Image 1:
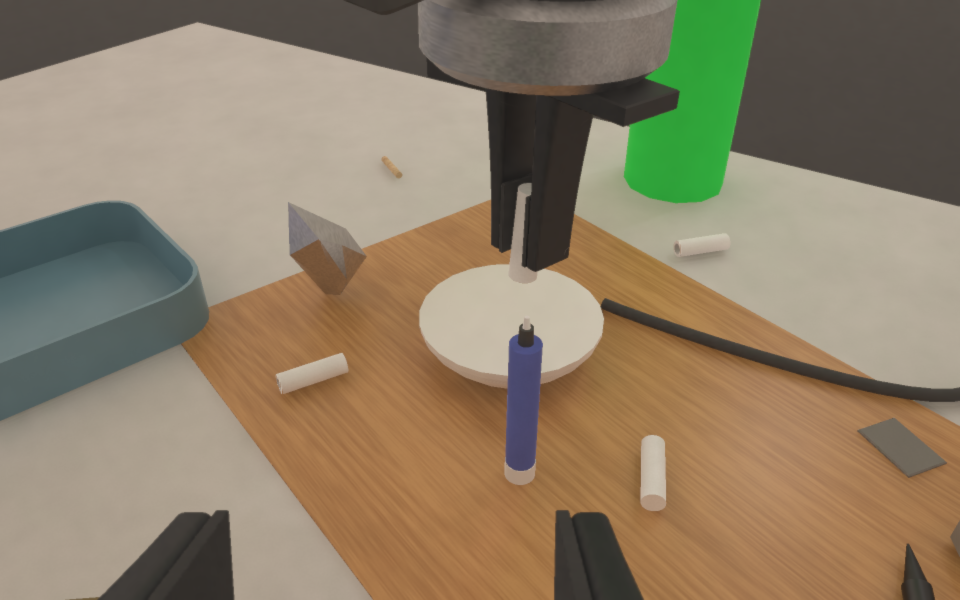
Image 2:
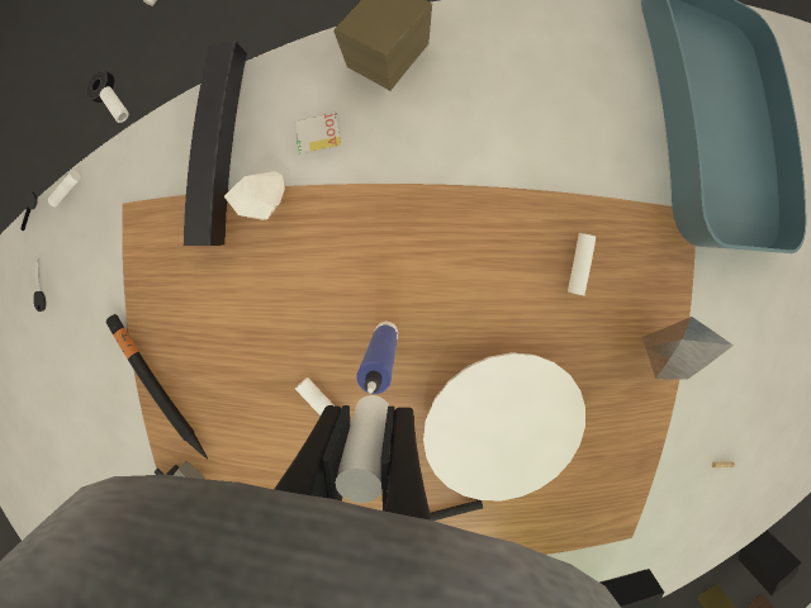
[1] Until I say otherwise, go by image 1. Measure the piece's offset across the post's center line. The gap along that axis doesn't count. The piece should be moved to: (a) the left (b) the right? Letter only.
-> b
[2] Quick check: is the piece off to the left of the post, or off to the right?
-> It's off to the left.
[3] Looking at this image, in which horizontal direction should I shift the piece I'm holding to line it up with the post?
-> To the right.
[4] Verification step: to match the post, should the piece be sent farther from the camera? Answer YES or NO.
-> NO
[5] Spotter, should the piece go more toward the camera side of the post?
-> Yes
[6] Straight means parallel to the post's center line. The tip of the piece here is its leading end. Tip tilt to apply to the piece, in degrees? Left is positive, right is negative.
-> -4.1°
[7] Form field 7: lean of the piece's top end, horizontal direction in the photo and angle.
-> Right, 4.1°
